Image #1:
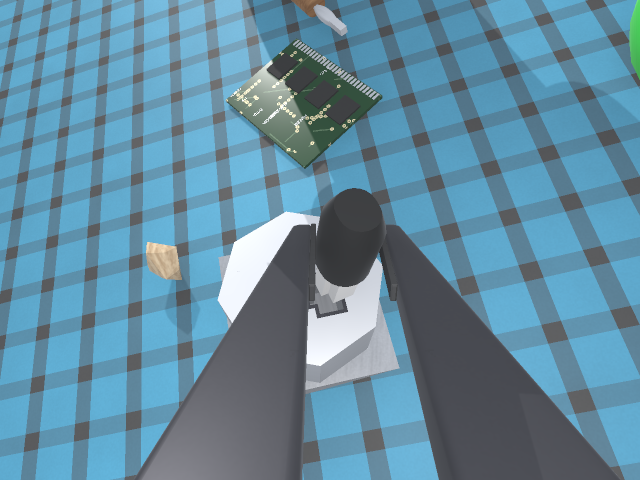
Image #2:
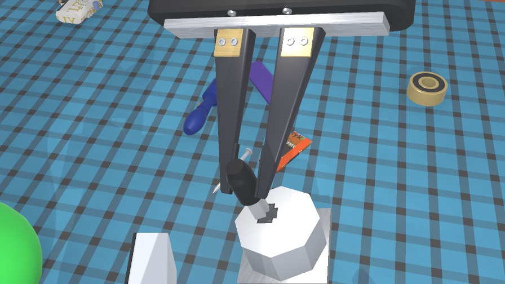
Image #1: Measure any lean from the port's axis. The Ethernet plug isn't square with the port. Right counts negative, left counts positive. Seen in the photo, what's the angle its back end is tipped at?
-6°
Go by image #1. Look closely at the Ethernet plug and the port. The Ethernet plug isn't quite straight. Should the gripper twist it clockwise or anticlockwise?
clockwise
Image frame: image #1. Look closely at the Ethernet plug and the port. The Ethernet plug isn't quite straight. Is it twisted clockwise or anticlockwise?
anticlockwise
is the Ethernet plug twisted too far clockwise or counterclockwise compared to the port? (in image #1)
counterclockwise
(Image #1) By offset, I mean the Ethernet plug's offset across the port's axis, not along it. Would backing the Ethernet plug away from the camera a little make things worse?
Yes
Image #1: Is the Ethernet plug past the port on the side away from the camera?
Yes
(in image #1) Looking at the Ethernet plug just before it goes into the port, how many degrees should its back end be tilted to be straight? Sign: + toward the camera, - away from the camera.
+2°
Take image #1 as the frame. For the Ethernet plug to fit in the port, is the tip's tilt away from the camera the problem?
No
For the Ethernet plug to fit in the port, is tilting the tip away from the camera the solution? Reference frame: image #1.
Yes
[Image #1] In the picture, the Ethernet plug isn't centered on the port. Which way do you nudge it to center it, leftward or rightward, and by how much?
Leftward, 1.9 mm
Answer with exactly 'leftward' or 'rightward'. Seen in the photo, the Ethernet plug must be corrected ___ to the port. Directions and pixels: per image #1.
leftward
